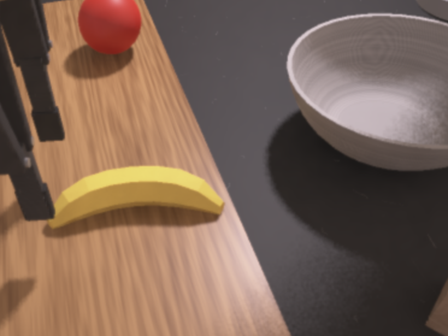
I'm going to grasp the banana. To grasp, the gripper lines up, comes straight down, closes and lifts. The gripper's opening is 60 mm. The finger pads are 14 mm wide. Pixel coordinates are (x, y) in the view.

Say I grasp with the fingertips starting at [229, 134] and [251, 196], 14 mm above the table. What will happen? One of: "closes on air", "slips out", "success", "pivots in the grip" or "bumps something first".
closes on air
